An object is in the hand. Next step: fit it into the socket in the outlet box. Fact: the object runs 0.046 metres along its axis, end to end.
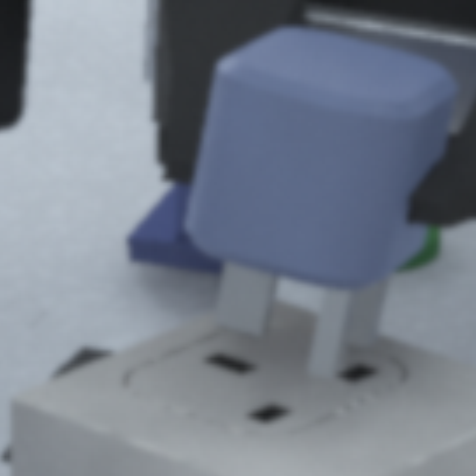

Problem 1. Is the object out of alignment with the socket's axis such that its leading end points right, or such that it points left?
left
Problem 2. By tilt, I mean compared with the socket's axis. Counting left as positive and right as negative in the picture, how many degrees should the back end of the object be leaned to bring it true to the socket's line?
9.5°
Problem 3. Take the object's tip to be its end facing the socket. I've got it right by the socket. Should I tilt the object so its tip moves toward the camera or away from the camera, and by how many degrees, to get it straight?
Tip away from the camera, 6.5°
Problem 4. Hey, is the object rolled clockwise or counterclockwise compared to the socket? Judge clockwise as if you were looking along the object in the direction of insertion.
counterclockwise
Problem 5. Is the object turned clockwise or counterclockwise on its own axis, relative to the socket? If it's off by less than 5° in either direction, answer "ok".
counterclockwise
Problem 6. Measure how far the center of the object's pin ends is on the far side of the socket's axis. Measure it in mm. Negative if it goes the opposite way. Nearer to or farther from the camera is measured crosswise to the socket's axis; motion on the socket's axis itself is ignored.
2
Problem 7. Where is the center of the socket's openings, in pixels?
[266, 376]
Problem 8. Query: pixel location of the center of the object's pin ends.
[284, 343]
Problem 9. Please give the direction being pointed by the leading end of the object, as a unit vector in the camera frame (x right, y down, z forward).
[-0.22, 0.92, 0.31]
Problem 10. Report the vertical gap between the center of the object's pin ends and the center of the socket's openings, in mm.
5 mm
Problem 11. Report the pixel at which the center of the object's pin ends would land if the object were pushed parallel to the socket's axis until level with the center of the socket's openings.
[283, 372]
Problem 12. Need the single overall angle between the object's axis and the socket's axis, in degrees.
11.5°
